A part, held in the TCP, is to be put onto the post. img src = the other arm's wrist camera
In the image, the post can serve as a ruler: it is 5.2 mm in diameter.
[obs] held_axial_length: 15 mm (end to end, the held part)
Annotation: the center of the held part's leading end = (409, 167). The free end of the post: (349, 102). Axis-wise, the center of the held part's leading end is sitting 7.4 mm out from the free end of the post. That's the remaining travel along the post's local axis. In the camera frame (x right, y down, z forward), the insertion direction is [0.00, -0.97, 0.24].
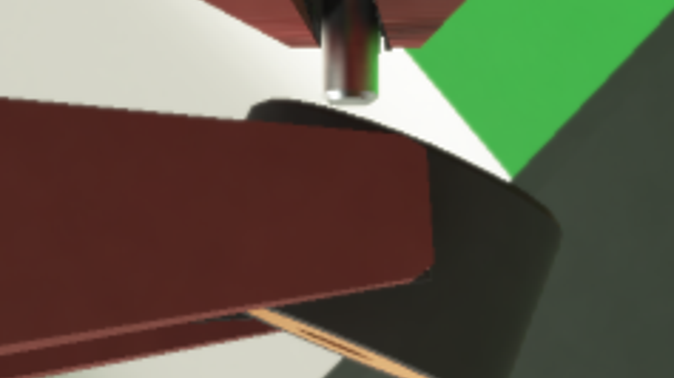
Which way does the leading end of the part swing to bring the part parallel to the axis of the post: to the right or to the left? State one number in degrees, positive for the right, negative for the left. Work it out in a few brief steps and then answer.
Leading end at (409, 167)
10 mm back along its center line: (360, 284)
If it were straight, that would be at (408, 294)
The difference has a component of 48.1 px to the left
At about 12.89 px/mm, that's 48.1 / 12.89 = 3.7 mm
Its rear end leans asin(3.7 / 10) = 22° that way, so its leading end points to the right
Final answer: -22
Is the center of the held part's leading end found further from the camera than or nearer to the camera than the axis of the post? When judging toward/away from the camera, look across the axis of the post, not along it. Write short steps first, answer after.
Leading end at (409, 167), post at (349, 102)
Gap along the axis ≈ 7.4 mm
Pushed straight on, it lands at (410, 76)
Its miss has a component of 26.6 px nearer to the camera
Scale that way ≈ 2.45 px/mm
Offset = 26.6 / 2.45 = 10.9 mm
Final answer: nearer
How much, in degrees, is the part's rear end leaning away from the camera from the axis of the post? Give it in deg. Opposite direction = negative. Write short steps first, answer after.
If it were straight, the part would be seen about 81° from end-on
It's seen about 80° from end-on
Its rear end leans 81 - 80 = 1° nearer to the camera, so its leading end points further from the camera
Final answer: -1
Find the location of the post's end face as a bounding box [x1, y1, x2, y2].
[326, 97, 372, 106]
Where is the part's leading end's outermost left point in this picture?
(254, 103)
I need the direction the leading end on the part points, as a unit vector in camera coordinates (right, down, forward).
[0.37, -0.89, 0.27]
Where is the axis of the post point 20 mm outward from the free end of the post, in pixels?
(345, 335)
